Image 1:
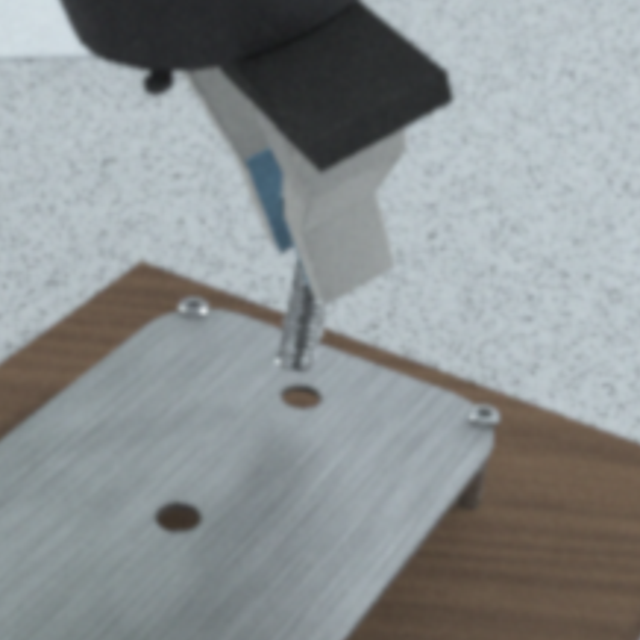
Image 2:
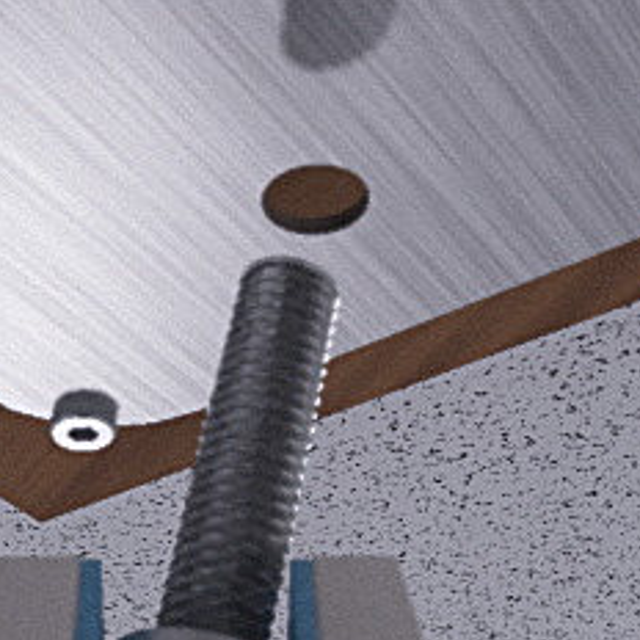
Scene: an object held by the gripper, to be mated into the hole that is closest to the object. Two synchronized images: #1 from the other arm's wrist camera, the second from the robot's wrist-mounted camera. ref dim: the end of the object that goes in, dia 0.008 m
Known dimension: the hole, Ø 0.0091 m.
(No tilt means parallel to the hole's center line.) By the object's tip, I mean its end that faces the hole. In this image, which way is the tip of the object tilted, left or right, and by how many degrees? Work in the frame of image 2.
Right, 11.9 degrees
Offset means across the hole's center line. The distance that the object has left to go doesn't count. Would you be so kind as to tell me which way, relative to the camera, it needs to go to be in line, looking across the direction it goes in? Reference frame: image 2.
Away from the camera
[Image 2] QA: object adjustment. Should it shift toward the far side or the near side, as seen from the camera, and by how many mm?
Far side, 4 mm
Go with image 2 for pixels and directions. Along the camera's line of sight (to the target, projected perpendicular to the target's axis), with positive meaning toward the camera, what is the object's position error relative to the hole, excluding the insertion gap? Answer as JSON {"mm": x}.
{"mm": 4}
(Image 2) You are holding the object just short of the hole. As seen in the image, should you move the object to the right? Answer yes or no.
Yes
